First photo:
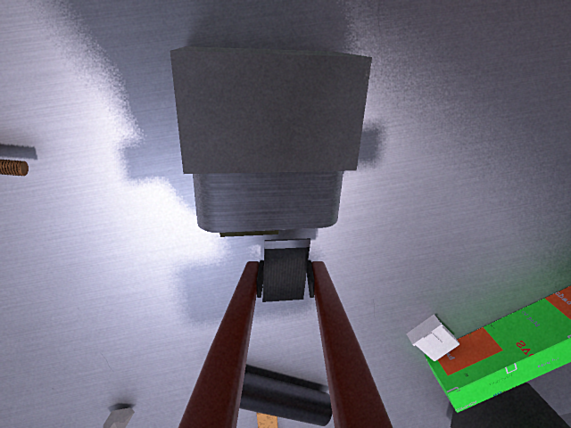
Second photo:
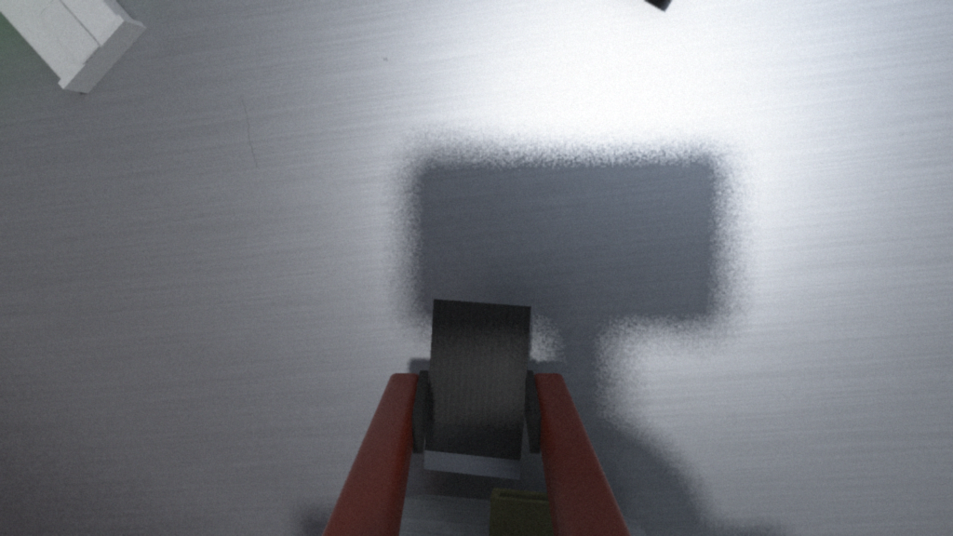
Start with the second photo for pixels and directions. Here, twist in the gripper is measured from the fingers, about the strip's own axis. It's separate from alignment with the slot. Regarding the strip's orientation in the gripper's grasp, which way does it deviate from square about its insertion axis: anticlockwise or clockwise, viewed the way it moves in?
Clockwise
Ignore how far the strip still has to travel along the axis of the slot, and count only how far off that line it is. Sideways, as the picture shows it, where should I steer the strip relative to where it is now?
Further right
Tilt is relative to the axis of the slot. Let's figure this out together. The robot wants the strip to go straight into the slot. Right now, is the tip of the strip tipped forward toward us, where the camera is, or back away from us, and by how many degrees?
Forward toward us, 3.0 degrees.
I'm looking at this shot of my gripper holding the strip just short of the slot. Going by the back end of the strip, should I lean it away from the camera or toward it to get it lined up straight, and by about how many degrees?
Toward the camera, 3.0°
